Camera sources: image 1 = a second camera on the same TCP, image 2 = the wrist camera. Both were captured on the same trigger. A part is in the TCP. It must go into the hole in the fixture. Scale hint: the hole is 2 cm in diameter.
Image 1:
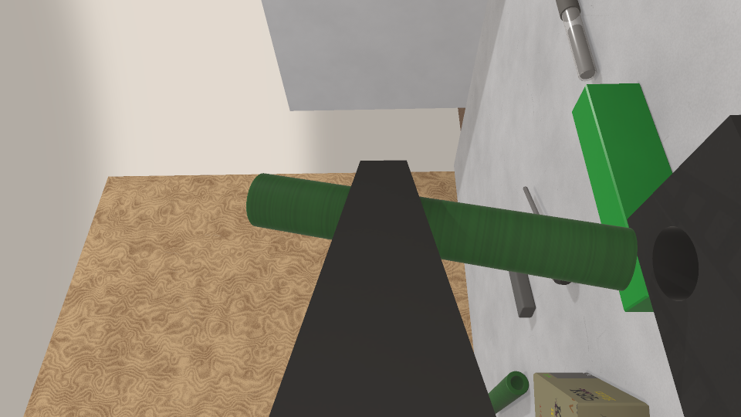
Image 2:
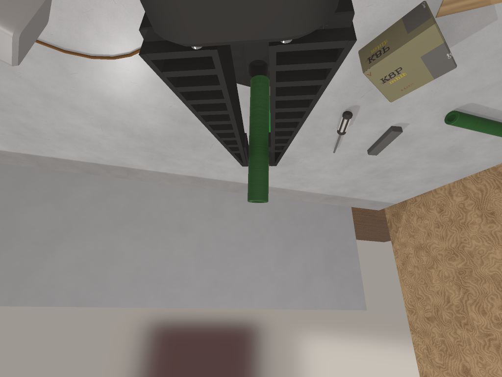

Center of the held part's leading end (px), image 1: [625, 259]
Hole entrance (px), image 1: [673, 263]
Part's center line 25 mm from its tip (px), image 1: [531, 244]
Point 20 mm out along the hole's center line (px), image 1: [598, 264]
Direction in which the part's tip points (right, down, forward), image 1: [0.97, 0.15, -0.21]
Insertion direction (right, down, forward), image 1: [1.00, -0.01, -0.03]
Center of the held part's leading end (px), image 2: [260, 81]
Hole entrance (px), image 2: [258, 69]
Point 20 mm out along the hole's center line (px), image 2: [257, 85]
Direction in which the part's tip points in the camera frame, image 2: [0.02, -0.99, 0.16]
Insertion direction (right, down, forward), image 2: [0.03, -0.92, 0.39]
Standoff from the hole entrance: 11.0 mm
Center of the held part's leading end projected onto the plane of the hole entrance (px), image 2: [260, 72]
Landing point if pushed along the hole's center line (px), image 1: [665, 258]
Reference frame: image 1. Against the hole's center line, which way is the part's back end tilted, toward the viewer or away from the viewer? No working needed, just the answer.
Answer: Away
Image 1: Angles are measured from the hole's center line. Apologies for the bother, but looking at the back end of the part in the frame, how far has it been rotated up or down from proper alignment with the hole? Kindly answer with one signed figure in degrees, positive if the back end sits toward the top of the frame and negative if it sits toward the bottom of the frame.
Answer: +11°
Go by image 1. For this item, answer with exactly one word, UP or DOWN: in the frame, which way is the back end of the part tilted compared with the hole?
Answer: UP
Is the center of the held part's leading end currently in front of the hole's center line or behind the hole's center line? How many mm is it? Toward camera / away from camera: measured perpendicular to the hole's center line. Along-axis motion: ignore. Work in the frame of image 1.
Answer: 3.5 mm behind
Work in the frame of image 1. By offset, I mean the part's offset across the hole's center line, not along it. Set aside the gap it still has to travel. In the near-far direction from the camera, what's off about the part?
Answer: It's too far from the camera.
